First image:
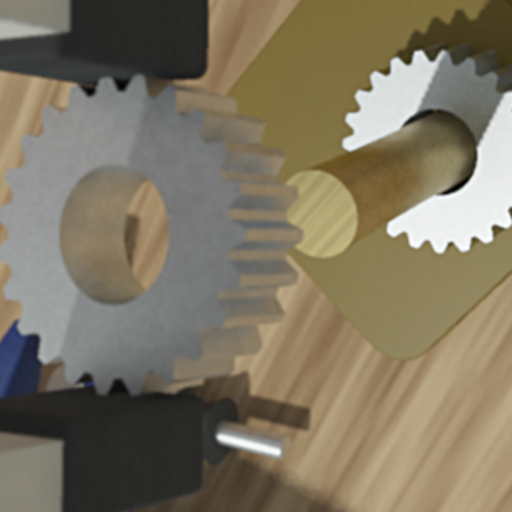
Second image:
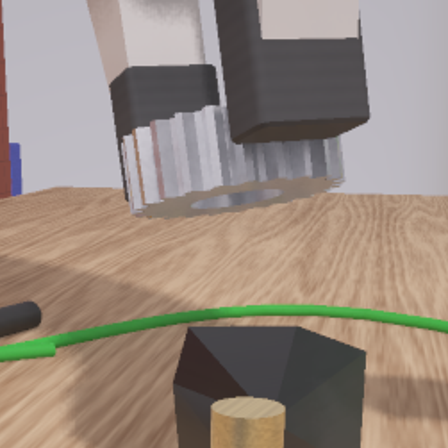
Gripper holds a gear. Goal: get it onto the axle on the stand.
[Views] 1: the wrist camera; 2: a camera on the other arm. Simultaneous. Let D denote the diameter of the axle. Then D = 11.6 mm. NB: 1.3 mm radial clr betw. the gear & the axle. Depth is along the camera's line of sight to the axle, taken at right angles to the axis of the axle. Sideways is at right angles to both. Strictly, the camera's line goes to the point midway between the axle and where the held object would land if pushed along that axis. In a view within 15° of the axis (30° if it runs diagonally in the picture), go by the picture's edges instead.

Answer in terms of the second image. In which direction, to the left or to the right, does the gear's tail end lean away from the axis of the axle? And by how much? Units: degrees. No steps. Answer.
9° left
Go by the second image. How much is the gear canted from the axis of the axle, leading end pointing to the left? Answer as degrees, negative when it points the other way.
-9
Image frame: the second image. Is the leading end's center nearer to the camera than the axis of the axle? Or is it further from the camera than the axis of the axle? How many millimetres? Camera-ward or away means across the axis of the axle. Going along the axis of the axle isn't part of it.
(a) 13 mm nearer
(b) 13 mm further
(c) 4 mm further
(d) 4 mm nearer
c
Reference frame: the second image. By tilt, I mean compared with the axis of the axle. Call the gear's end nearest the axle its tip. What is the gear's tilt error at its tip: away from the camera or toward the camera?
The tip is off by 12° toward the camera.
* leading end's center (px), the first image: (175, 235)
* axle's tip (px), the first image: (316, 214)
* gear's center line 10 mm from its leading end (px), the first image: (114, 234)
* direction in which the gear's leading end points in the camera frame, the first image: [0.53, 0.03, 0.85]
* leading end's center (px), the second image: (237, 199)
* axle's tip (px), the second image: (248, 407)
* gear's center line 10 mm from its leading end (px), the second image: (228, 130)
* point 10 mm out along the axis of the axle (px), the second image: (250, 345)
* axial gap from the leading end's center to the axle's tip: 31 mm
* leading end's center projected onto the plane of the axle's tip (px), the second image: (231, 399)
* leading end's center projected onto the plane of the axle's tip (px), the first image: (309, 174)
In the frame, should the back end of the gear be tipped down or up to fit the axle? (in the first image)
down
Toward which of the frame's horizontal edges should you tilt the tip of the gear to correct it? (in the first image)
Toward the top edge
